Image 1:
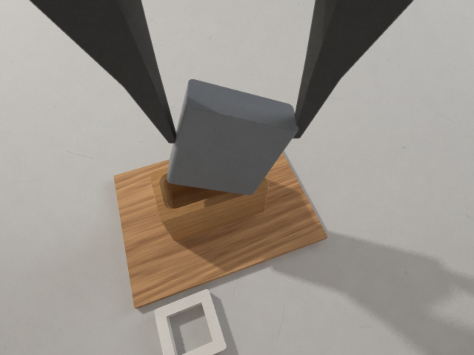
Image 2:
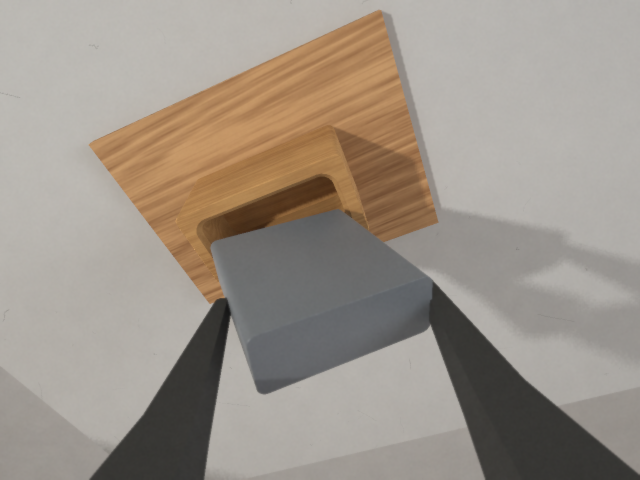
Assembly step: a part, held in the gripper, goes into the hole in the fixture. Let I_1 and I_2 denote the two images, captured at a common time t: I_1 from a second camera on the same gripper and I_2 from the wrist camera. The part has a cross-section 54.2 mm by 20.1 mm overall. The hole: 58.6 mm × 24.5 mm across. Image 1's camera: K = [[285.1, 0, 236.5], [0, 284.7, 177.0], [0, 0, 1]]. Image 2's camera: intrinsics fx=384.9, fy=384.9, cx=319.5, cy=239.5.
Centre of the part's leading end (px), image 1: (212, 176)
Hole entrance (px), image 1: (208, 179)
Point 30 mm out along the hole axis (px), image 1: (203, 153)
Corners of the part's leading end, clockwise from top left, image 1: (169, 156), (251, 170), (253, 195), (166, 183)
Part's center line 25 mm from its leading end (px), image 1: (224, 150)
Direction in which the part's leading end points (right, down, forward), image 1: [-0.33, 0.57, 0.75]
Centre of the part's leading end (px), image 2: (283, 246)
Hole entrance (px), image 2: (274, 225)
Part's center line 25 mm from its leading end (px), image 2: (305, 276)
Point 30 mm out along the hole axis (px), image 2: (270, 269)
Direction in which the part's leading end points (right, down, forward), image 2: [-0.39, -0.39, 0.84]
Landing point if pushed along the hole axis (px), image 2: (283, 233)
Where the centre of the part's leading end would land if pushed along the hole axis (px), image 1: (213, 184)
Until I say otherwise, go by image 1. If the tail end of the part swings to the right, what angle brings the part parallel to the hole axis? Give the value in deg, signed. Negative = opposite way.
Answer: -21
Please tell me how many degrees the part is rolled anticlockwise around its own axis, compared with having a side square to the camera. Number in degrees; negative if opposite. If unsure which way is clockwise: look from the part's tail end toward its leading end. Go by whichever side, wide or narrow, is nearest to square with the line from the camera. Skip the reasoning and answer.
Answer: 20
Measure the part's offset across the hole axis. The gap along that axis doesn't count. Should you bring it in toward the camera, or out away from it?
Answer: Out away from it
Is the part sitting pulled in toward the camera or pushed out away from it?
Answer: Pulled in toward the camera, 4.4 mm.
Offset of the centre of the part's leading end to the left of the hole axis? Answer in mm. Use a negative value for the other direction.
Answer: -2.8
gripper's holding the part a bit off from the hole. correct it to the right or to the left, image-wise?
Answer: to the left
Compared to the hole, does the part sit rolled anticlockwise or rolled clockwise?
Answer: Clockwise
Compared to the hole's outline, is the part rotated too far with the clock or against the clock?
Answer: with
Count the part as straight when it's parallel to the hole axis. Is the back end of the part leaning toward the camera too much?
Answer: No
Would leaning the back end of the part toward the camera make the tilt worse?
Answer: No
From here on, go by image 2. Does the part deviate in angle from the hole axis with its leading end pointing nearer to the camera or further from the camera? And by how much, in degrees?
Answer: 10 degrees further
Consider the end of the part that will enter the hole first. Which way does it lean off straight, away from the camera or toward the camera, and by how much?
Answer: Away from the camera, 10°
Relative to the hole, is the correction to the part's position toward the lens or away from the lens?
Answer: Toward the lens
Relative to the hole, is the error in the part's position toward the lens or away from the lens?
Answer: Away from the lens
